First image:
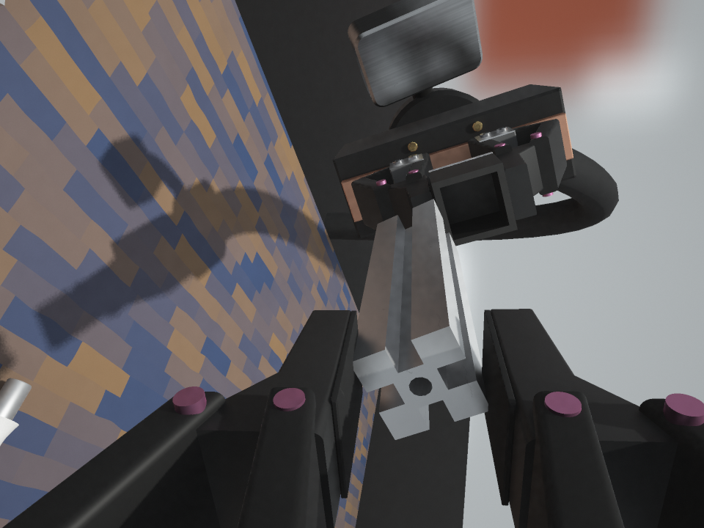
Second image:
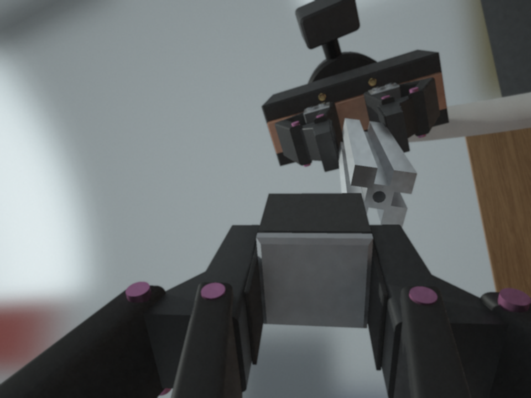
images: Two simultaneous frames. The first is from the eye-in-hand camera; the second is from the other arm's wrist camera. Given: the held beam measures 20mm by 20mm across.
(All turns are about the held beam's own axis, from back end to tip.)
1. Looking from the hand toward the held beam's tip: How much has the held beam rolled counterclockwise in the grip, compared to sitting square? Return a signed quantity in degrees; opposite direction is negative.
23
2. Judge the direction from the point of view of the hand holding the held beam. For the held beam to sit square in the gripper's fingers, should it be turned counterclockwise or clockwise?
Clockwise
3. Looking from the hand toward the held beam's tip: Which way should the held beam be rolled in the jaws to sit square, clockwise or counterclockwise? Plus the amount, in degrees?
Clockwise, 23°
